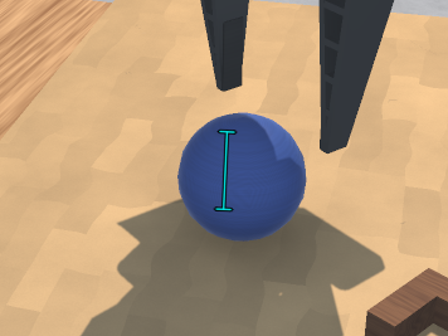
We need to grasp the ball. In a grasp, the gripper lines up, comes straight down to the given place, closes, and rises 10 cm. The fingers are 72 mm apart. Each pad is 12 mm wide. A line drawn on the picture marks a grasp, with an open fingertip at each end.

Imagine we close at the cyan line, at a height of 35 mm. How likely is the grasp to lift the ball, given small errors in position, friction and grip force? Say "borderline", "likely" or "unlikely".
likely
